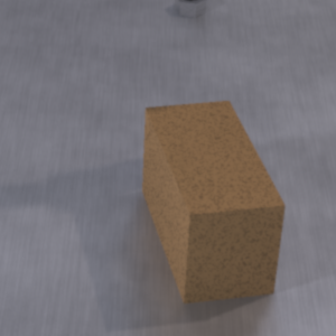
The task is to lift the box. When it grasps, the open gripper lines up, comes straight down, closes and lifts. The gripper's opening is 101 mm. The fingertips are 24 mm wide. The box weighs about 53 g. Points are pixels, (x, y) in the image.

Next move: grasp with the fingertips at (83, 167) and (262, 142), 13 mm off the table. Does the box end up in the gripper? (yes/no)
no
